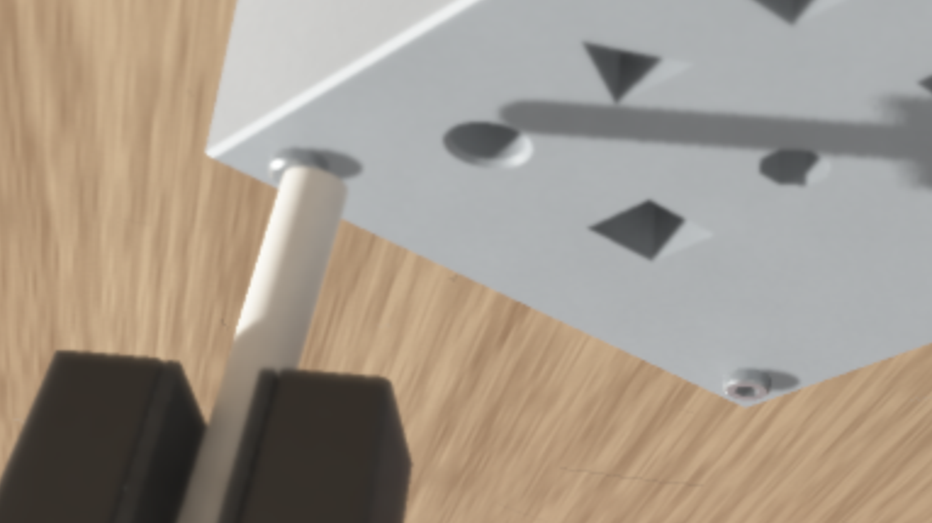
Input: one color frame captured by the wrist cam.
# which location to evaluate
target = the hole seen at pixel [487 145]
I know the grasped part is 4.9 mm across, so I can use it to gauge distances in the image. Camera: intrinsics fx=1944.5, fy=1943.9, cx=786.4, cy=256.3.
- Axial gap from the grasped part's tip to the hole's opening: 7.3 mm
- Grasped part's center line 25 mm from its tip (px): (225, 491)
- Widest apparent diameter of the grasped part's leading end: 66 px
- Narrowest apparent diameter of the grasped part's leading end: 30 px
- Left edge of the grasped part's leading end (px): (284, 176)

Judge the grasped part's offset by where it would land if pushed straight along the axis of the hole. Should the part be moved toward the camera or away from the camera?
away from the camera

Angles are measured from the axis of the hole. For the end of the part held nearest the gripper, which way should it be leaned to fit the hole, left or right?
right

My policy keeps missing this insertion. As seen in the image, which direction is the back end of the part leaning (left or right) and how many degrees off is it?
Left, 6 degrees
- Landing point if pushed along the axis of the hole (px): (330, 103)
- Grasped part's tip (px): (316, 184)
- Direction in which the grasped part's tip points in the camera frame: [0.14, -0.87, 0.48]
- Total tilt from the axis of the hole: 6°
